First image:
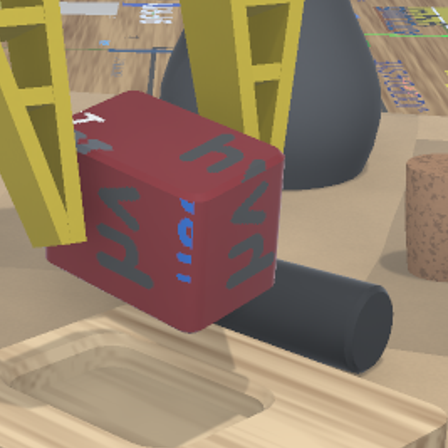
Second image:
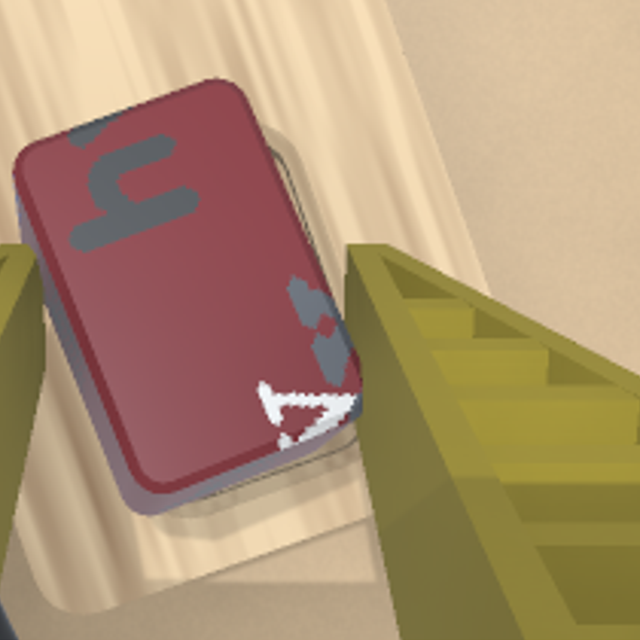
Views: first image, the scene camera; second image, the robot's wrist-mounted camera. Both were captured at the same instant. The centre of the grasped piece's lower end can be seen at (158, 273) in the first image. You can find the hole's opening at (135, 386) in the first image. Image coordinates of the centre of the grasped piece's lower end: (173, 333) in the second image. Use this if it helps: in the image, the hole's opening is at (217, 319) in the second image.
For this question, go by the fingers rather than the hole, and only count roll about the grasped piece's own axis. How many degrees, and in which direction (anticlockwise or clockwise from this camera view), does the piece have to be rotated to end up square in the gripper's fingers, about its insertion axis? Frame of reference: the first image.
22°, clockwise
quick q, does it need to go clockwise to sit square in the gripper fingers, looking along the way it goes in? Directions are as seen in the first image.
yes
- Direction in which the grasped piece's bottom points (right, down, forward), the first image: [-0.01, 0.85, 0.52]
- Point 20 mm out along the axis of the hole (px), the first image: (136, 274)
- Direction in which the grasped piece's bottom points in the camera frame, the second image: [-0.08, 0.19, 0.98]
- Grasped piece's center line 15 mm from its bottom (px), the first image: (161, 194)
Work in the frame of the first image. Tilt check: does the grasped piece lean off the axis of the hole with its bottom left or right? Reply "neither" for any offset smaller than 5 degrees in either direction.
neither
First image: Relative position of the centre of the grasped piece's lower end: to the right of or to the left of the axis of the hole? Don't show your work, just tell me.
Right
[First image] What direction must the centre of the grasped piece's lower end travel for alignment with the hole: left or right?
Left
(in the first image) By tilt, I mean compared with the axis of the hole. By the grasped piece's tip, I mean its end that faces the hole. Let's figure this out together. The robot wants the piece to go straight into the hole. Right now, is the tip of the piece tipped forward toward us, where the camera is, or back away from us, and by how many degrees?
Back away from us, 12 degrees.
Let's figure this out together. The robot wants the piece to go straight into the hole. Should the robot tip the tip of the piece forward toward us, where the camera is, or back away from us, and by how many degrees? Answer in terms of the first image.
Forward toward us, 12 degrees.
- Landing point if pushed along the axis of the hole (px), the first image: (156, 376)
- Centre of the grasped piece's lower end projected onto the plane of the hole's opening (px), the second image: (175, 335)
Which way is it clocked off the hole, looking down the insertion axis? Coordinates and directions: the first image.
Counterclockwise
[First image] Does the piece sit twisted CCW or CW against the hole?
It sits twisted 2° CCW.
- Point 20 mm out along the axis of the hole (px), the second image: (220, 315)
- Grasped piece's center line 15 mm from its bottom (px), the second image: (183, 302)
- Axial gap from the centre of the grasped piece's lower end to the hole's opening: 18.9 mm
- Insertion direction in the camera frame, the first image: [0.00, 0.94, 0.34]
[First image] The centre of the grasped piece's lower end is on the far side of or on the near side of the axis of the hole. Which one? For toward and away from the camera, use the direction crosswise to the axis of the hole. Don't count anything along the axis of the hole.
Far side
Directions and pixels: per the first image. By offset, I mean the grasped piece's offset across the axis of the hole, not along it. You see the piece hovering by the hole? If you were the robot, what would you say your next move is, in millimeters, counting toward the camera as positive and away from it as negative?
+3.9 mm
